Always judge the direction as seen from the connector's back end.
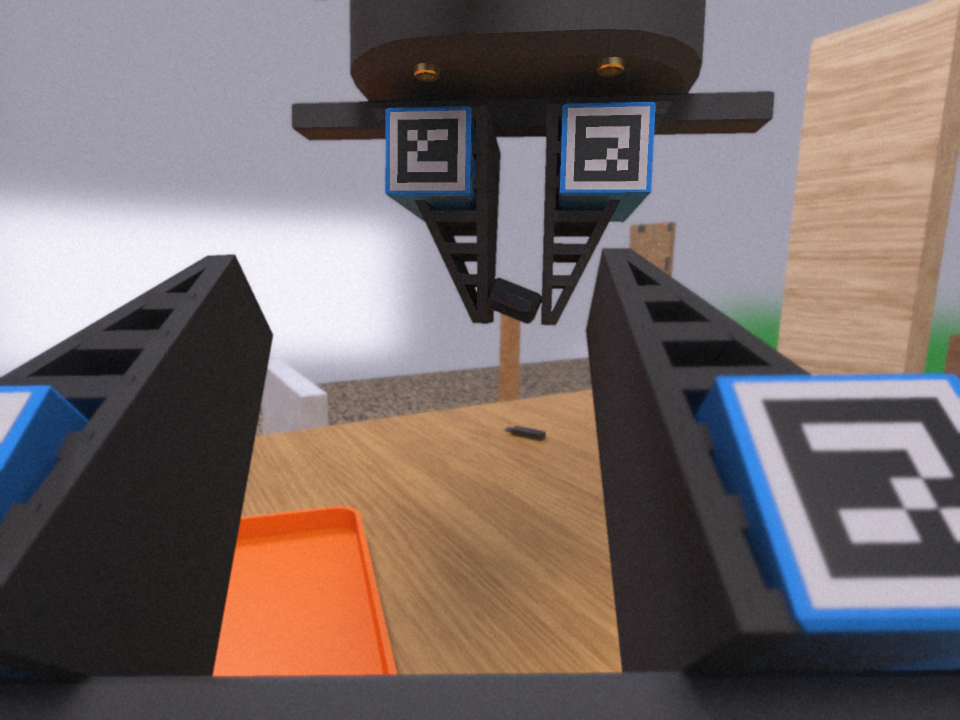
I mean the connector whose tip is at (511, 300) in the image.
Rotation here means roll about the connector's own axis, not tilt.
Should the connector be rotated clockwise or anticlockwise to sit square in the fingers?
Clockwise
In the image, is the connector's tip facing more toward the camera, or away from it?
Toward
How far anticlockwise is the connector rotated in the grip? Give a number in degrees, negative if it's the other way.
21
